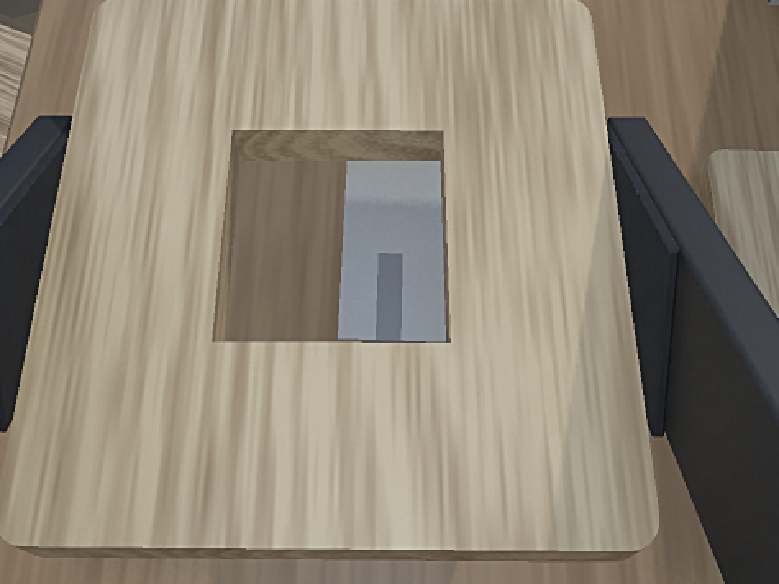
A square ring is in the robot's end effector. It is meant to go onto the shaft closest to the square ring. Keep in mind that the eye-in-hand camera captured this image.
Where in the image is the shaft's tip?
x=437, y=245
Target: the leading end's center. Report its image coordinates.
x=337, y=256
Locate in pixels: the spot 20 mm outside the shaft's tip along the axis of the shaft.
x=448, y=173
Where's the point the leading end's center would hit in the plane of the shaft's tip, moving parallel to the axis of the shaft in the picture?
x=339, y=282
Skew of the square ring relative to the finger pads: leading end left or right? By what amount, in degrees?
0°
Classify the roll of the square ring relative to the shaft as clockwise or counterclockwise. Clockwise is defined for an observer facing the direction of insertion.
counterclockwise
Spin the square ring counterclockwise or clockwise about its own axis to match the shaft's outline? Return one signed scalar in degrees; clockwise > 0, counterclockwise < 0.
2
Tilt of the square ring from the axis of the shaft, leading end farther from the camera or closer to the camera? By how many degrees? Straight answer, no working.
closer, 2°
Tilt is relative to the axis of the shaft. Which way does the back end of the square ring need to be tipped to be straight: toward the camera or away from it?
The back end needs to be tipped toward the camera.
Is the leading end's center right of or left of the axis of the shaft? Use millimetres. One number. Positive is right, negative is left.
-10.7
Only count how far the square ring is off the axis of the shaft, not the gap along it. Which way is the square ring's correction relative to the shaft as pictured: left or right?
Right
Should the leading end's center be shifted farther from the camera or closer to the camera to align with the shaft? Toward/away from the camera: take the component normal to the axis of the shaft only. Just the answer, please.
farther
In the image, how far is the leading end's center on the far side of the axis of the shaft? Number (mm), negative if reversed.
-4.7
